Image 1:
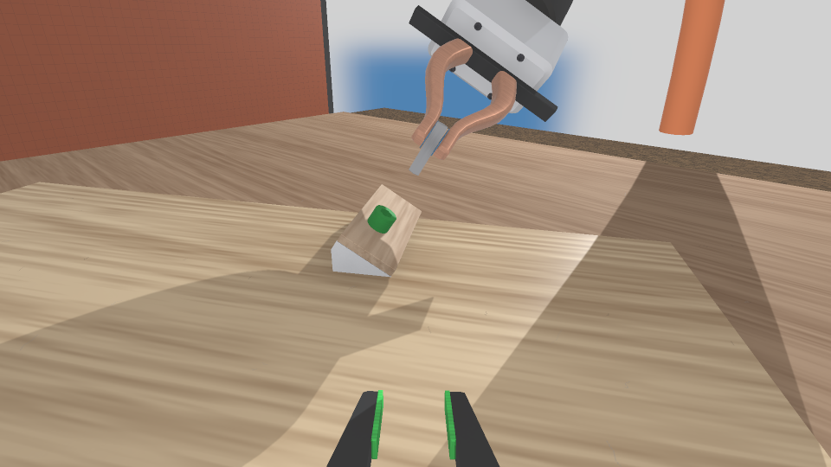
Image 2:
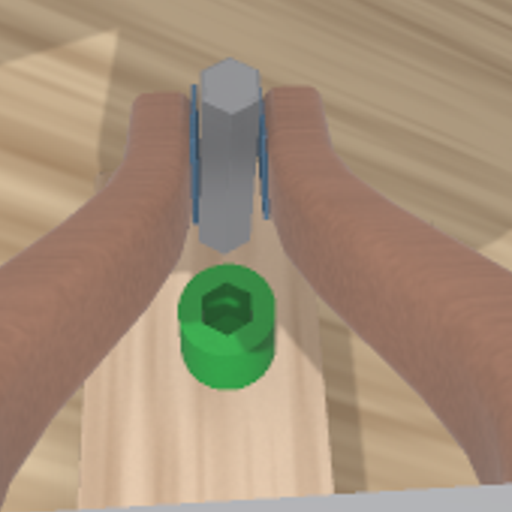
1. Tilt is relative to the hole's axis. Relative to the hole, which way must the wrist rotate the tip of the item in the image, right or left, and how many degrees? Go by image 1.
Left, 3 degrees
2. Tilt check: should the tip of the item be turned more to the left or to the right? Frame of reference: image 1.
left
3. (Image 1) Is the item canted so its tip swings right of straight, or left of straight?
Right
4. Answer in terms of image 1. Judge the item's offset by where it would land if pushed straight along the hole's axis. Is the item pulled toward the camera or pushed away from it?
pushed
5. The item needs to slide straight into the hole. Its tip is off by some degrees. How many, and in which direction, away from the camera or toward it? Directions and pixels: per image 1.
4 degrees, toward the camera.
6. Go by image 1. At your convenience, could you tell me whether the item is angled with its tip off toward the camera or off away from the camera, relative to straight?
Toward
